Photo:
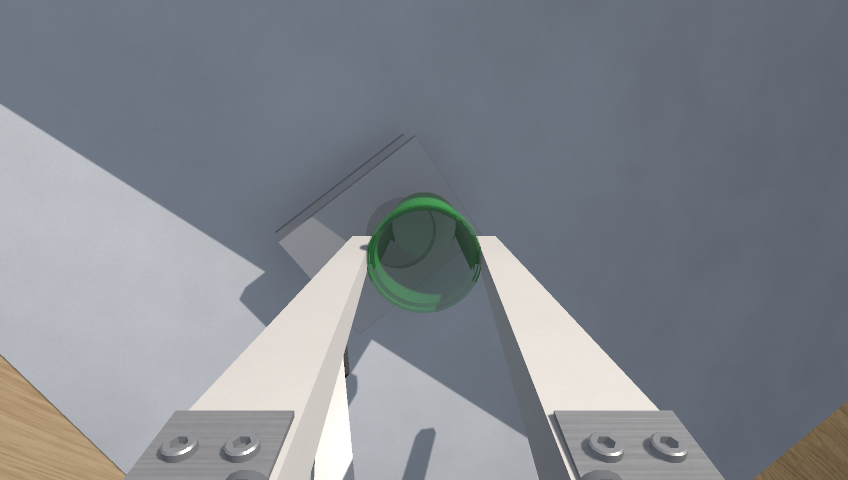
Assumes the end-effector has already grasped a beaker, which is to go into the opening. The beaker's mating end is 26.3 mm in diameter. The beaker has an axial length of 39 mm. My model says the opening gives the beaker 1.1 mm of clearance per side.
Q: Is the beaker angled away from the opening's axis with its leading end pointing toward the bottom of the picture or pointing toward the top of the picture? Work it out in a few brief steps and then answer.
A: Leading end at (423, 225)
30 mm back along its center line: (423, 251)
If it were straight, that would be at (454, 245)
The difference has a component of 4.7 px toward the bottom of the picture
At about 2.95 px/mm, that's 4.7 / 2.95 = 1.6 mm
Its rear end leans asin(1.6 / 30) = 3° that way, so its leading end points toward the top of the picture
Final answer: up
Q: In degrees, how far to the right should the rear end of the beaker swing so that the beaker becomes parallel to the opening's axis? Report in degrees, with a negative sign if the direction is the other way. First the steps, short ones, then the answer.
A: Leading end at (423, 225)
30 mm back along its center line: (423, 251)
If it were straight, that would be at (454, 245)
The difference has a component of 28.3 px to the left
At about 2.88 px/mm, that's 28.3 / 2.88 = 9.8 mm
Its rear end leans asin(9.8 / 30) = 19° that way, so its leading end points to the right
Final answer: 19
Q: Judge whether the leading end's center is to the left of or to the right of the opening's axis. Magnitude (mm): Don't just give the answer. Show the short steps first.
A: Leading end at (423, 225), opening at (402, 233)
Gap along the axis ≈ 4.5 mm
Pushed straight in, it lands at (420, 223)
Its miss has a component of 18.3 px to the right
Scale that way ≈ 2.45 px/mm
Offset = 18.3 / 2.45 = 7.5 mm
Final answer: 7.5 mm right
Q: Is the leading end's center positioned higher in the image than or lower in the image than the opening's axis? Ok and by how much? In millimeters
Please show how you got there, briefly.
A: Leading end at (423, 225), opening at (402, 233)
Gap along the axis ≈ 4.5 mm
Pushed straight in, it lands at (420, 223)
Its miss has a component of 8.8 px toward the top of the picture
Scale that way ≈ 2.49 px/mm
Offset = 8.8 / 2.49 = 3.5 mm
Final answer: 3.5 mm higher
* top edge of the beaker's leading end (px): (423, 192)
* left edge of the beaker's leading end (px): (389, 225)
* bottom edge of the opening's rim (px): (402, 268)
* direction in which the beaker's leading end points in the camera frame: [0.00, -0.31, 0.95]
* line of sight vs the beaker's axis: 16 degrees
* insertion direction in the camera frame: [-0.33, -0.24, 0.91]
